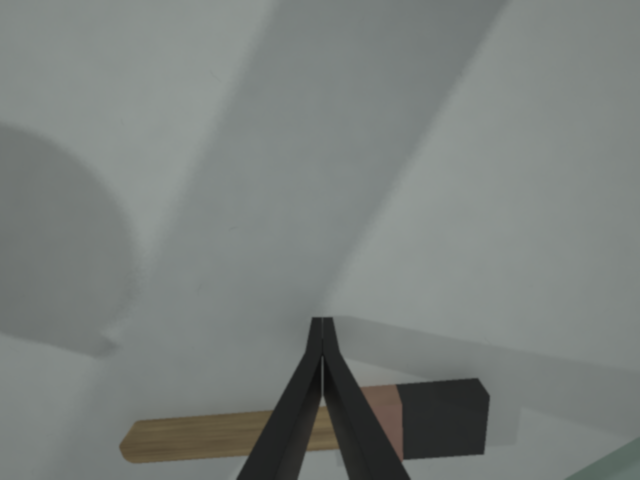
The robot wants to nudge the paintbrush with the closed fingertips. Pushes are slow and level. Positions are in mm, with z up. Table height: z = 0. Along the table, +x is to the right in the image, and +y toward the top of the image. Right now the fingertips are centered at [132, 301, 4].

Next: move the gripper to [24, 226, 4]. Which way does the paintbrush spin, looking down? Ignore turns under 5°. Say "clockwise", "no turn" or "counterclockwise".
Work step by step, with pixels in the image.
The push goes from [322, 336] to [138, 444].
In the image, it goes mostly left.
The center of mass is at [335, 427].
The push's line passes above the center of mass.
Pushing left, above the center of mass, turns it counterclockwise.
Answer: counterclockwise
